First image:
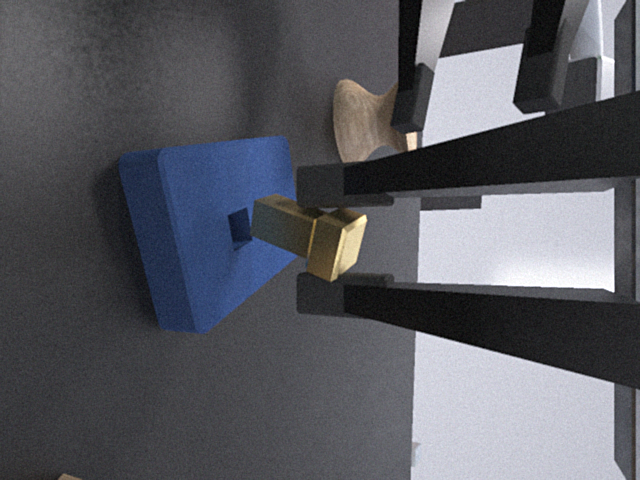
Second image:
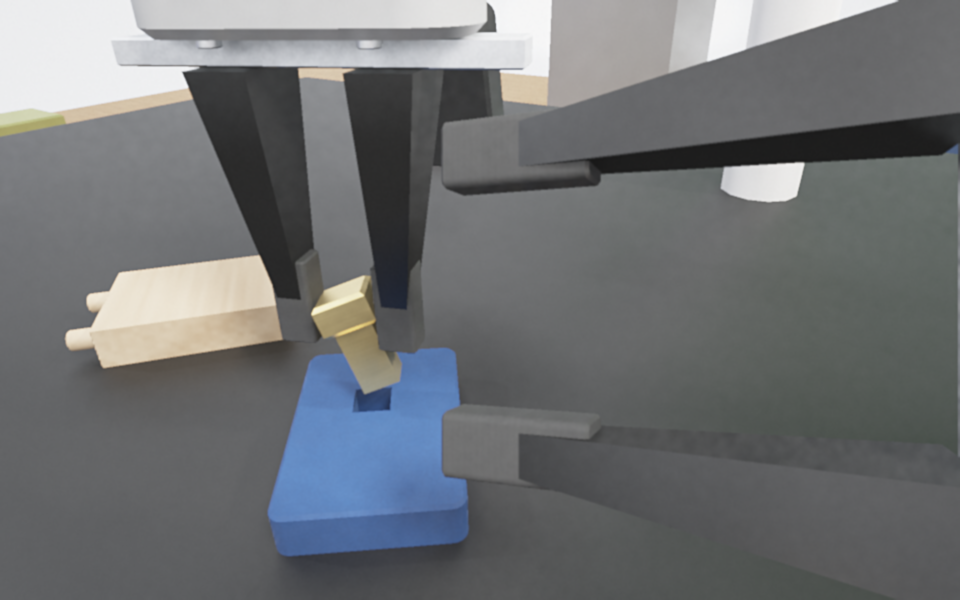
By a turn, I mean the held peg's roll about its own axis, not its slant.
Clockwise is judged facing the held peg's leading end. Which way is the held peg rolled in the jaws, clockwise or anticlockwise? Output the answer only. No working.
Clockwise
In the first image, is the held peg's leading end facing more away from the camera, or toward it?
Away
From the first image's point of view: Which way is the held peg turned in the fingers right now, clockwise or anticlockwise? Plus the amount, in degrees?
Anticlockwise, 17°
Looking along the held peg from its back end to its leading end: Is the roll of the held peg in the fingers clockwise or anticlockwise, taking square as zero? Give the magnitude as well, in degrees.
Anticlockwise, 17°
